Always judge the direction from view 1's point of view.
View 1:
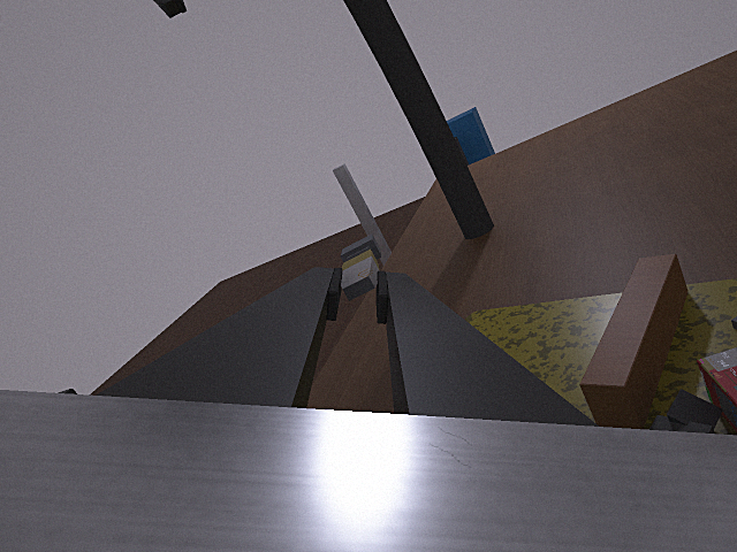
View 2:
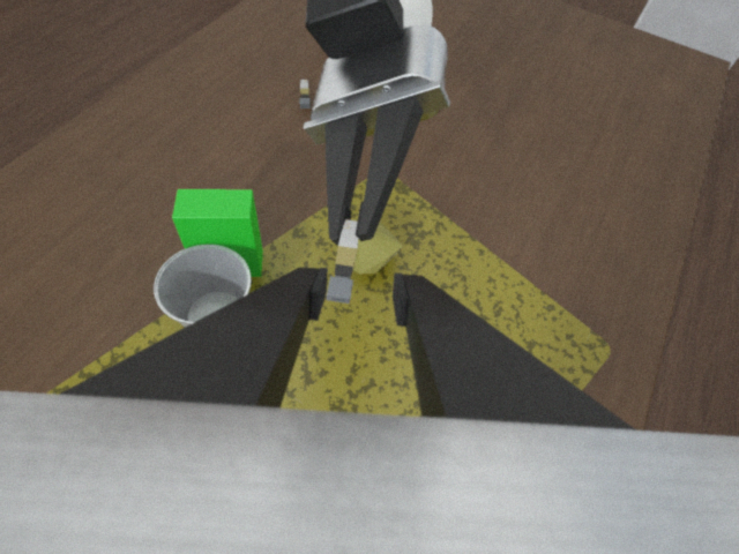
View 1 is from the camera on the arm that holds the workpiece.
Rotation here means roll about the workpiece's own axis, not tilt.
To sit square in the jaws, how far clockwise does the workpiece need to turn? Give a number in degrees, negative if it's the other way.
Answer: 32
